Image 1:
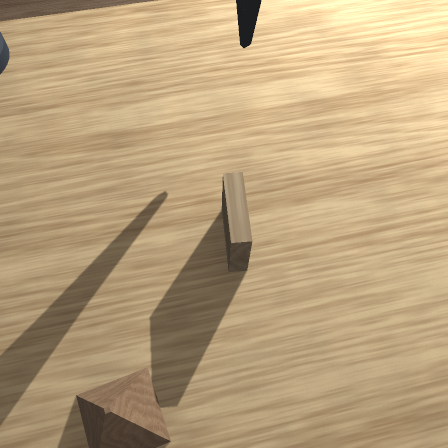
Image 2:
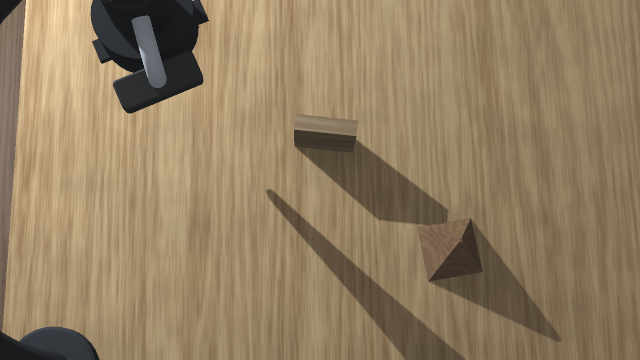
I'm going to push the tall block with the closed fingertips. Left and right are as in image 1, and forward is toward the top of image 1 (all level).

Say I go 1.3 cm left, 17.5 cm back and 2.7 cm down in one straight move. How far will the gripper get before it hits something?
About 12.4 cm
